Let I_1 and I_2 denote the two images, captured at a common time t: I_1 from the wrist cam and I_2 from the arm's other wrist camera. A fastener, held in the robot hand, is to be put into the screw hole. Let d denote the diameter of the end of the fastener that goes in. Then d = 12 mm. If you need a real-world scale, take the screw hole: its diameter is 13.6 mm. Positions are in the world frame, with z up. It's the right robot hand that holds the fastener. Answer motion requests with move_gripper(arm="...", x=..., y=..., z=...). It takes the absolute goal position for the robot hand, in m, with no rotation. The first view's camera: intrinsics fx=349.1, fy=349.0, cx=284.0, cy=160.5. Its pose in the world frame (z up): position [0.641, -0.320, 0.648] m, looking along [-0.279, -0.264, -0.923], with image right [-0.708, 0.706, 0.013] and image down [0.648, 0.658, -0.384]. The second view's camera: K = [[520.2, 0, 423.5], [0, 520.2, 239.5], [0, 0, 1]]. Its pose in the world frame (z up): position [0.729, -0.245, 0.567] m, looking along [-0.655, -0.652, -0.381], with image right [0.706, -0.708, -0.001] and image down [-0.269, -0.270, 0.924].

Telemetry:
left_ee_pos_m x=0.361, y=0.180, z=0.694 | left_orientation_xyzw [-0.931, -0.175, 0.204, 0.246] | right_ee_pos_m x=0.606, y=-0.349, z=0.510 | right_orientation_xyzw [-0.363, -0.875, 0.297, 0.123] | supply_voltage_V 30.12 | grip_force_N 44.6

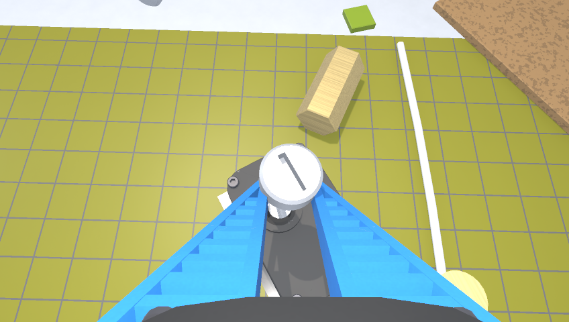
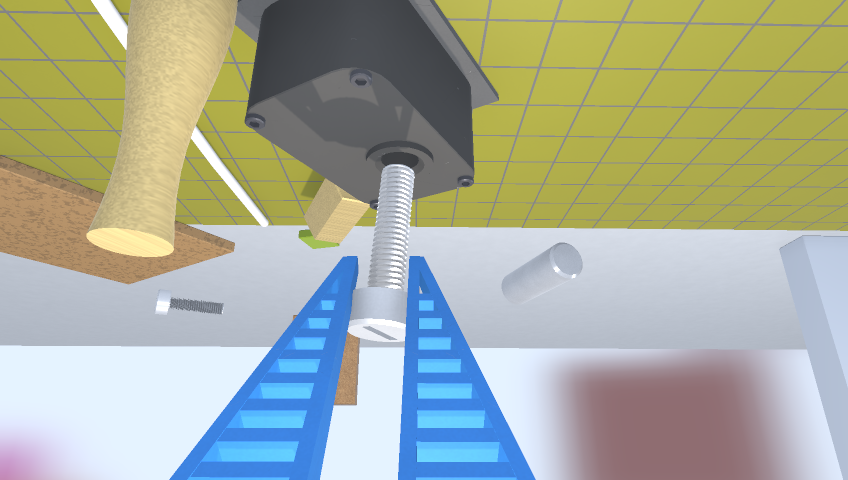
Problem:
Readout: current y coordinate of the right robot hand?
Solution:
-0.349

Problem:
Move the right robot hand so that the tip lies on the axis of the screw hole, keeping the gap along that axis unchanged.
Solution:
move_gripper(arm="right", x=0.606, y=-0.349, z=0.510)
